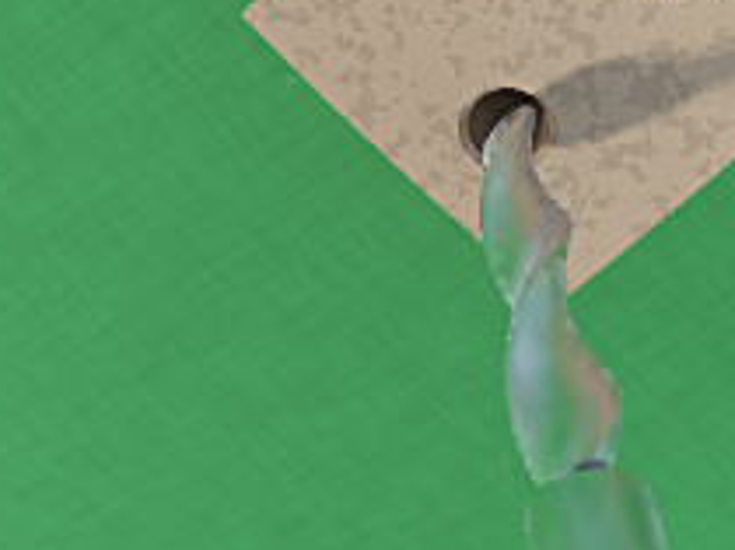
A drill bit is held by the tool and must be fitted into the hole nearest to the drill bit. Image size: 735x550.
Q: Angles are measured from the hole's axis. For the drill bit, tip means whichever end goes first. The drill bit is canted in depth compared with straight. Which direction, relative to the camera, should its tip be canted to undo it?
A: Away from the camera
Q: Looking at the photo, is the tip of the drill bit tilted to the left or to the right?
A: To the left.
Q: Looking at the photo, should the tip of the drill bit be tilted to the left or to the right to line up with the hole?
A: To the right.
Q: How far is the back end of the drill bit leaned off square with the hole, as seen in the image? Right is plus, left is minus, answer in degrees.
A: 6°
